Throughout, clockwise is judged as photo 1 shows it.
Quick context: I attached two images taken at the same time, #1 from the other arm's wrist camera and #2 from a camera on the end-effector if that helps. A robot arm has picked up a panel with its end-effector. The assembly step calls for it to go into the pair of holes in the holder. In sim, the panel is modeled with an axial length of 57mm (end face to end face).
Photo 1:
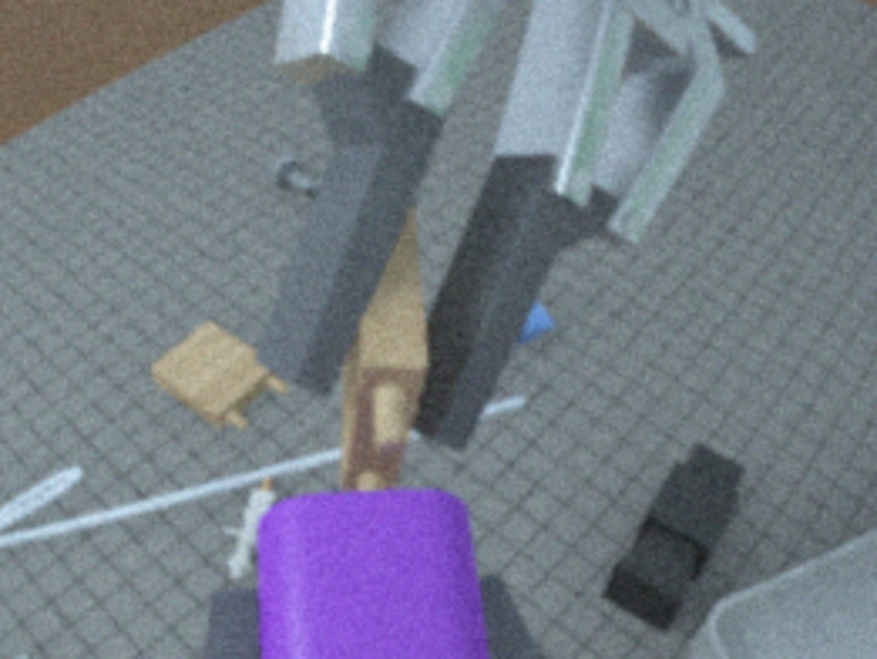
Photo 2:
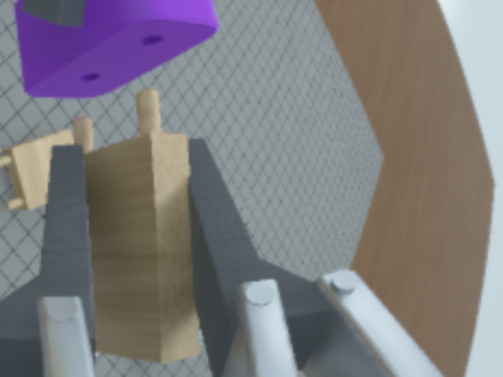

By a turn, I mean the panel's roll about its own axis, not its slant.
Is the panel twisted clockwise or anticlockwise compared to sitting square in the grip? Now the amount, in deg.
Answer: anticlockwise, 31.2 degrees
